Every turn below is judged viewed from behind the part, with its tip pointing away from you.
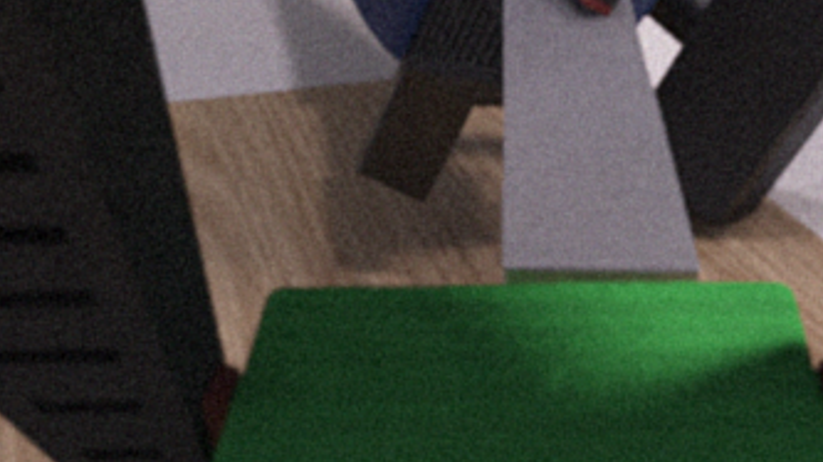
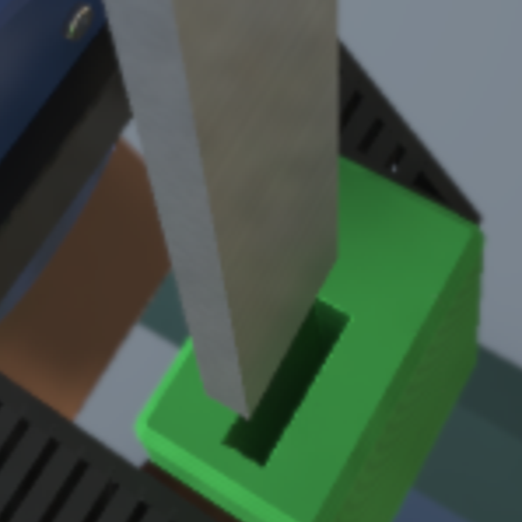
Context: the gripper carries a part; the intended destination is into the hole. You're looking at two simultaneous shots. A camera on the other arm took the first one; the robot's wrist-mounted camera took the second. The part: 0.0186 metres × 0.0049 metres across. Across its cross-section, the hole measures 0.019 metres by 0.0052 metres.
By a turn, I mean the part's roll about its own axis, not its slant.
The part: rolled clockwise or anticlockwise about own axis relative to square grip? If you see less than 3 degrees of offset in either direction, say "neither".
clockwise
